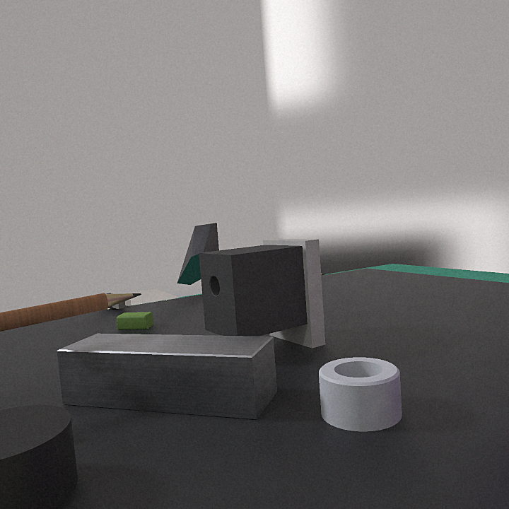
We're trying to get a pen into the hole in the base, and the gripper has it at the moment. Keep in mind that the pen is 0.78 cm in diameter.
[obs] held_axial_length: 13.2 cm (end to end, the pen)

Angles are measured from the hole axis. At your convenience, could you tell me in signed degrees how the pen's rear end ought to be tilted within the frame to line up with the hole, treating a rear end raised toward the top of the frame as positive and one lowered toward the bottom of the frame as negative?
+2°
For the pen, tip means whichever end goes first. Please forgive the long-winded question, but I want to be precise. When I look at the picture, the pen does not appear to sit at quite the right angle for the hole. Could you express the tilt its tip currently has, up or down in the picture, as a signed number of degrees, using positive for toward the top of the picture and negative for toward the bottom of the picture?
+2°
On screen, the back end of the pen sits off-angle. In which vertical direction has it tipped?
Down
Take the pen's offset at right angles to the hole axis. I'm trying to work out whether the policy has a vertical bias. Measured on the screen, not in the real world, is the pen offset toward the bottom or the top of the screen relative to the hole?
Top
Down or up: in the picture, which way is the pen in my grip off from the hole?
up
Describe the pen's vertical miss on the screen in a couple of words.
Too far up
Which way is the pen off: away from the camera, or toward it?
toward
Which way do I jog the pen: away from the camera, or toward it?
away
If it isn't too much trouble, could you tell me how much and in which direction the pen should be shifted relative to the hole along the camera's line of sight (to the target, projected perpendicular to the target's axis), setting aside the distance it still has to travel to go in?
2.6 mm away from the camera
